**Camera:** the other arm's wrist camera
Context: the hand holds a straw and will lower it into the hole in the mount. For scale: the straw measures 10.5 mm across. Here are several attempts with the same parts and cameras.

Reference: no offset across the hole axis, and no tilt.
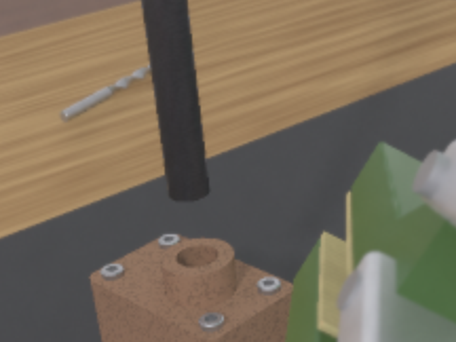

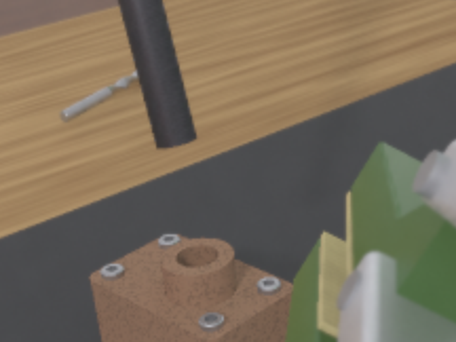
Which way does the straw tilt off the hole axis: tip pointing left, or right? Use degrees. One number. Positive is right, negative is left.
+7

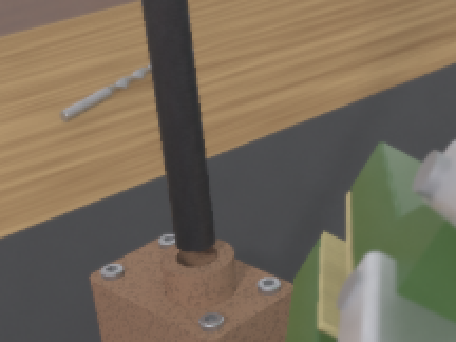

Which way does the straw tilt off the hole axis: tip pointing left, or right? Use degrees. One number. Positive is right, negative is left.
0

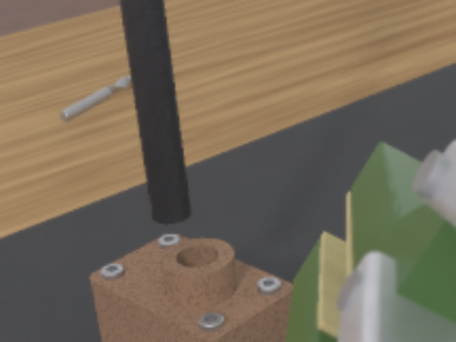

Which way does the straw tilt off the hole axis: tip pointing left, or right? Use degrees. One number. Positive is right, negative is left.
0

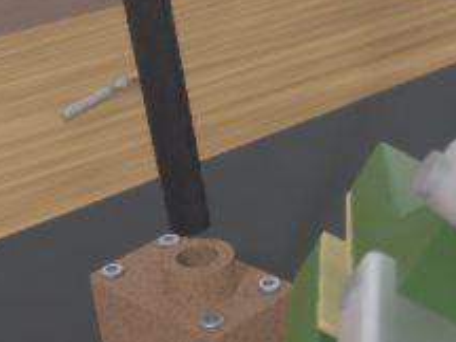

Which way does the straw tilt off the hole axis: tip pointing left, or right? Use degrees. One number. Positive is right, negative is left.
+3

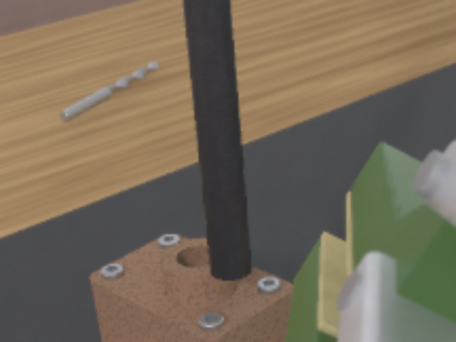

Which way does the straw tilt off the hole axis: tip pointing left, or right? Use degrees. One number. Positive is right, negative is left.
-1

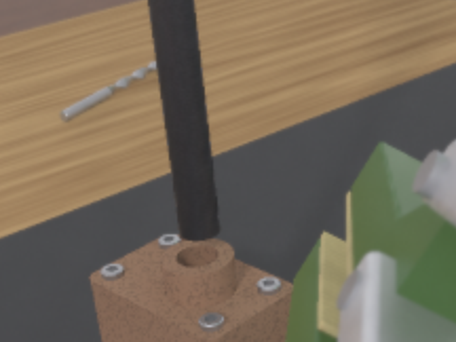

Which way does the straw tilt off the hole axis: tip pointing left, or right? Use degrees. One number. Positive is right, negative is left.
0

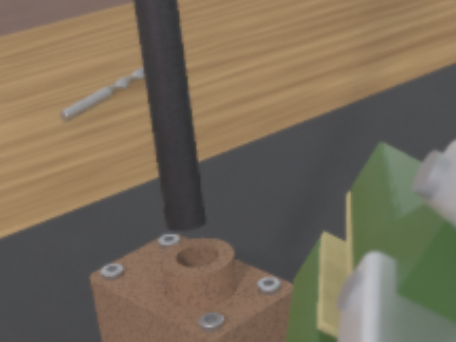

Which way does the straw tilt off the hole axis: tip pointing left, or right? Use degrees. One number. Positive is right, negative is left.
0
